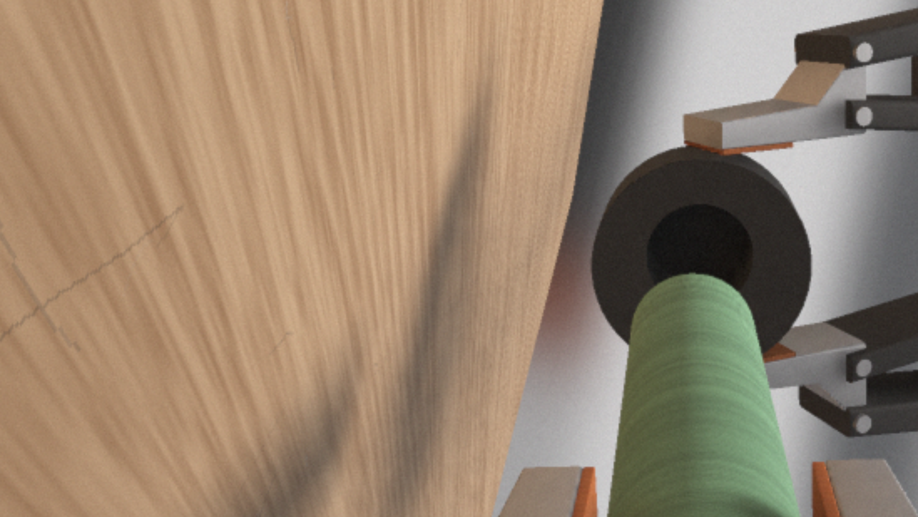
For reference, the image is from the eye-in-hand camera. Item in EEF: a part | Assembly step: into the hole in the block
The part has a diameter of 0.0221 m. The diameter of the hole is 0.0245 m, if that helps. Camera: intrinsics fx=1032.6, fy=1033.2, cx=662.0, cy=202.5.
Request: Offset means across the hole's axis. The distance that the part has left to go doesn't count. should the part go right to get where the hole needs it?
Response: yes
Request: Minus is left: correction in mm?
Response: 2.0 mm
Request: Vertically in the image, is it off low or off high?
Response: Low
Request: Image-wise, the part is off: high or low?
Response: Low
